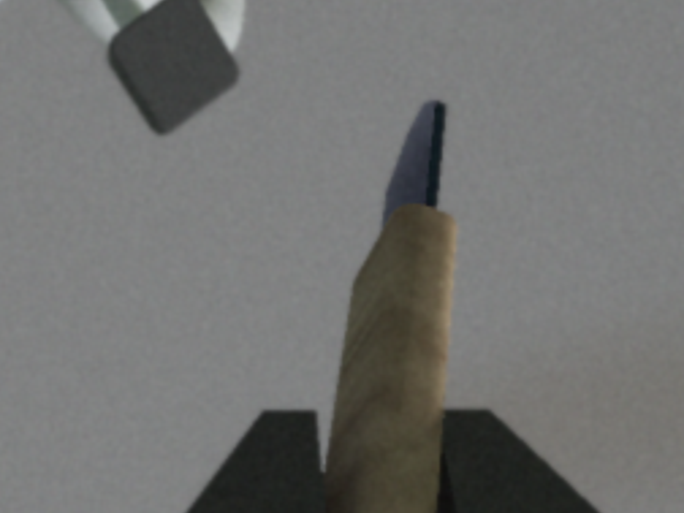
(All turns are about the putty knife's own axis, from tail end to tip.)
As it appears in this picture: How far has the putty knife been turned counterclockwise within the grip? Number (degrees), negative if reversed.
-15
